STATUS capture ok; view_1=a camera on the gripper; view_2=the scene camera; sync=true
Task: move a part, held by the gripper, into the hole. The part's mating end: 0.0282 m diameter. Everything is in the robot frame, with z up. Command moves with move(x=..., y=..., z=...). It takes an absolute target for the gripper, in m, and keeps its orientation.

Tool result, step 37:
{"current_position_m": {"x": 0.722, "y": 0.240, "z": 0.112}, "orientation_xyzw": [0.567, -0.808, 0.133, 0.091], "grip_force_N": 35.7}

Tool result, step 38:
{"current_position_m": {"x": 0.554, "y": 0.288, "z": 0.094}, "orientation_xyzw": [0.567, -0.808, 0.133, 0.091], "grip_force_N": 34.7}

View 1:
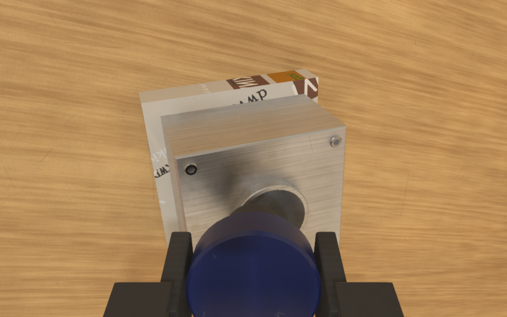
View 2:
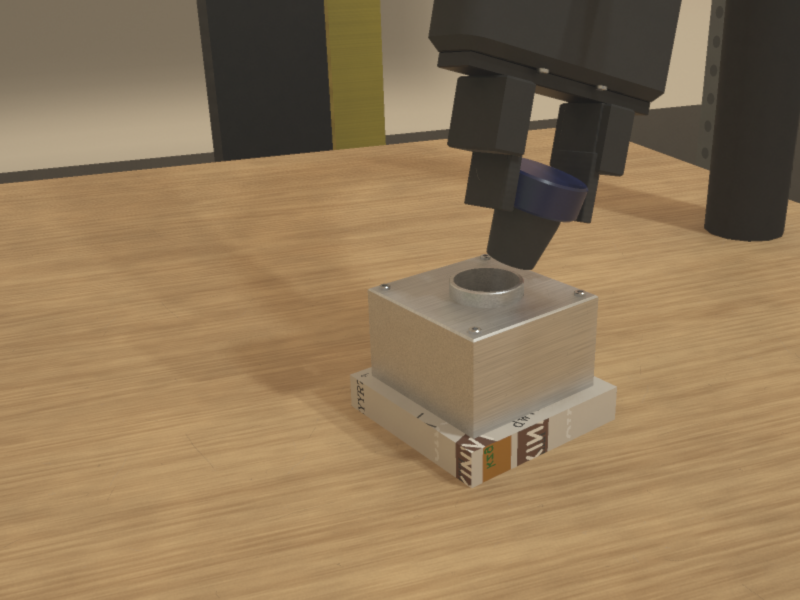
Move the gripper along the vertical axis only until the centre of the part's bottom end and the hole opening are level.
move(x=0.554, y=0.288, z=0.086)
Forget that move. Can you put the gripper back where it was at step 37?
move(x=0.722, y=0.240, z=0.112)
